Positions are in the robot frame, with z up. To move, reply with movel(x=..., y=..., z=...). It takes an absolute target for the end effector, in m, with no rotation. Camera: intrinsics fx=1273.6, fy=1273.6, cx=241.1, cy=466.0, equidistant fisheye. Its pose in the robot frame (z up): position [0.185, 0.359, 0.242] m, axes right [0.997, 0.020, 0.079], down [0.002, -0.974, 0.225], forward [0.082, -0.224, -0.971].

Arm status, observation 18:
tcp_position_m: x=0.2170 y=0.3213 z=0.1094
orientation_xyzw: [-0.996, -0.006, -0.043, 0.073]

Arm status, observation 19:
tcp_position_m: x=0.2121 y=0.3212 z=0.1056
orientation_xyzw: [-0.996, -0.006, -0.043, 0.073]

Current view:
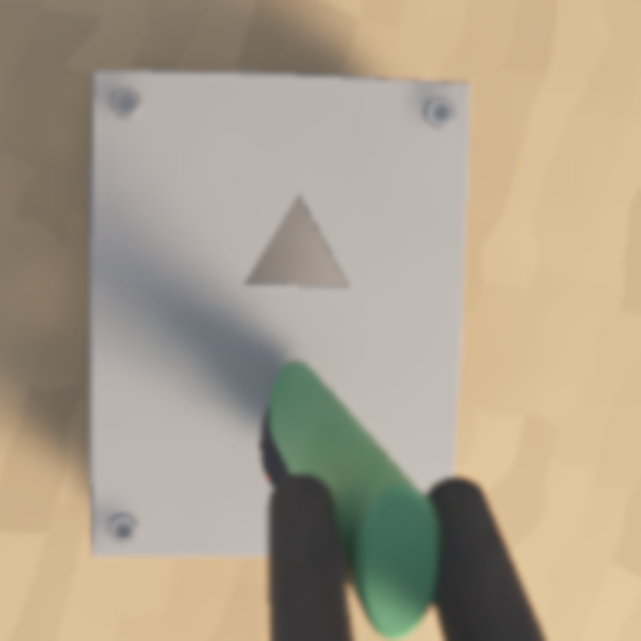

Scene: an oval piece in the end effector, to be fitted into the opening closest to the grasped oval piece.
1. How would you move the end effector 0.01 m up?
movel(x=0.2121, y=0.3212, z=0.1156)
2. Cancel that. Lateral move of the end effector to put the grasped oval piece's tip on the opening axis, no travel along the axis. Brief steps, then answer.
Now at x=0.2121 y=0.3212 z=0.1056
Move by x=-0.0002 y=-0.0063 z=0.0000
x: 0.2121 - 0.0002 = 0.2119
y: 0.3212 - 0.0063 = 0.3149
z: 0.1056 + 0.0000 = 0.1056
So: movel(x=0.2119, y=0.3149, z=0.1056)
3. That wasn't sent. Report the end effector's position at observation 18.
x=0.2170 y=0.3213 z=0.1094
